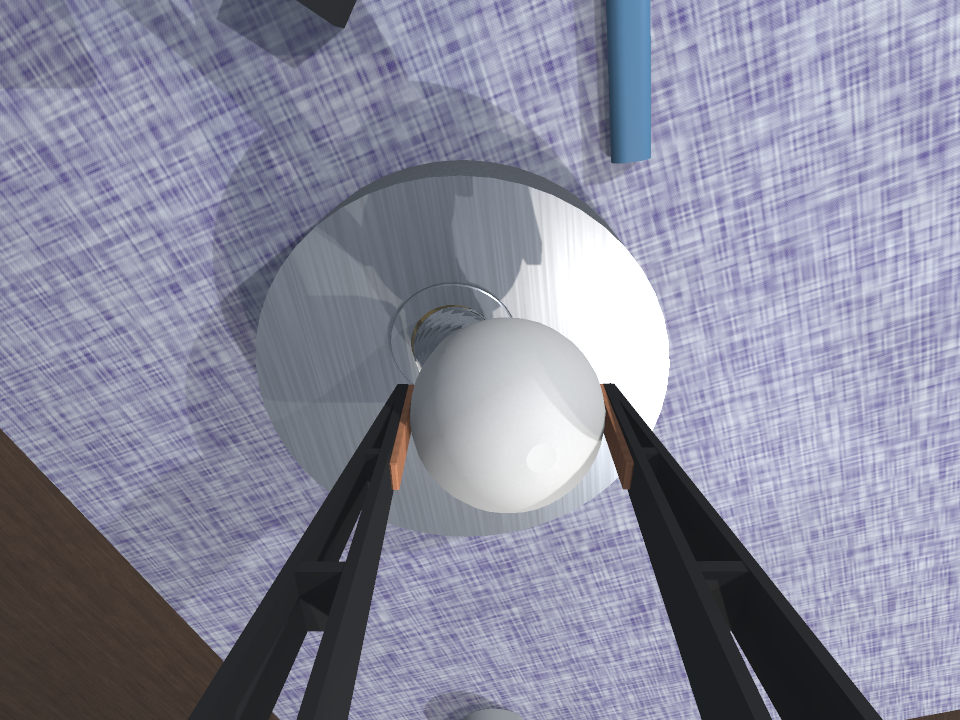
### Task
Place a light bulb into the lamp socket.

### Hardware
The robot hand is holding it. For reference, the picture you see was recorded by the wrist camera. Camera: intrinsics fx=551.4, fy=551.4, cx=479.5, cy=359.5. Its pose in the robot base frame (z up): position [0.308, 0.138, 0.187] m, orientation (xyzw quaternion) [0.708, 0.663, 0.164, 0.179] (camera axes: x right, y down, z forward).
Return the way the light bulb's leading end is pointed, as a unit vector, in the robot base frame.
[0.14, -0.28, -0.95]
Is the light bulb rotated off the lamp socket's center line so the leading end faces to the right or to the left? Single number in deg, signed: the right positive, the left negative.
-14.4
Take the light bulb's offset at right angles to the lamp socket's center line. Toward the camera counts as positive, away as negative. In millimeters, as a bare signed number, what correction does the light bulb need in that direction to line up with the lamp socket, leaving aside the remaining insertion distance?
-1.7
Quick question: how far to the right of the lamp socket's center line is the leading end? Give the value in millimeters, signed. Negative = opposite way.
-0.2
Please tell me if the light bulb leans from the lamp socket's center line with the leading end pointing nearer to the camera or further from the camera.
further
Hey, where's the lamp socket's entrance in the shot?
(454, 345)
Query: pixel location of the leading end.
(453, 345)
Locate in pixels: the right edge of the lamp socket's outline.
(496, 349)
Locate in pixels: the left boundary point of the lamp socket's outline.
(411, 340)
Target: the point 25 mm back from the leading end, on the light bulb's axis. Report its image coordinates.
(473, 371)
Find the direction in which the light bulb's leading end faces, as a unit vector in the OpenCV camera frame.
[-0.26, -0.30, 0.91]
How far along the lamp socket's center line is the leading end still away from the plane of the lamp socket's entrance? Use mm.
3.8 mm
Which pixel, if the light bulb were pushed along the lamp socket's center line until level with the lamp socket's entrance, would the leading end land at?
(453, 340)
